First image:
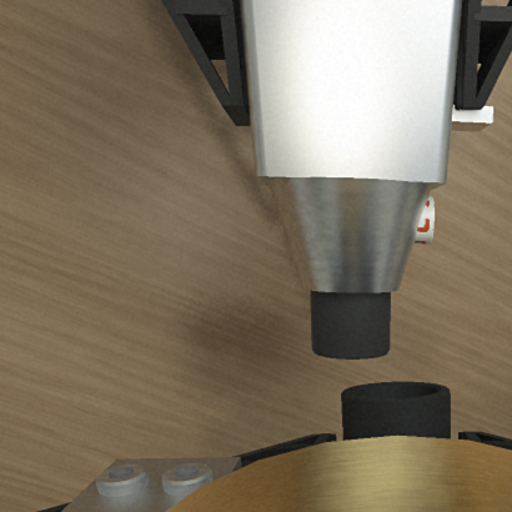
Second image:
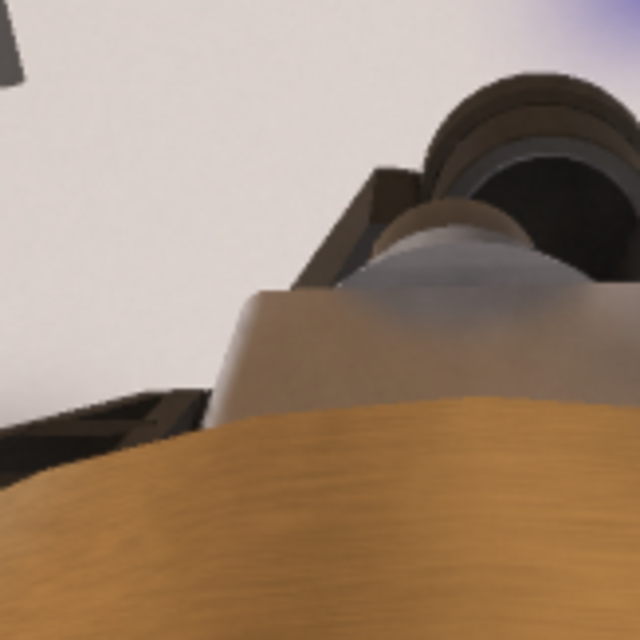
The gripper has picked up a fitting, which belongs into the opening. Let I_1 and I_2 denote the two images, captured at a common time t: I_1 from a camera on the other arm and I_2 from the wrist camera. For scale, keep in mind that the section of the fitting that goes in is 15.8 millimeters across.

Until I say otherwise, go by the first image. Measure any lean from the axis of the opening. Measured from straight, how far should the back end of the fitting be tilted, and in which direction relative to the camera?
5°, away from the camera

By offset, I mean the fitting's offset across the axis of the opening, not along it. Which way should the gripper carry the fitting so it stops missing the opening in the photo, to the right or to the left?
It should carry it to the right.

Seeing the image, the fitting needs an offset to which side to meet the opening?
The right

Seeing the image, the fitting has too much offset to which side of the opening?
The left

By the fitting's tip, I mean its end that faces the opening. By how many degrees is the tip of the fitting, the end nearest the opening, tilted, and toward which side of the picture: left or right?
3° to the left

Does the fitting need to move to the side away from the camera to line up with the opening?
Yes
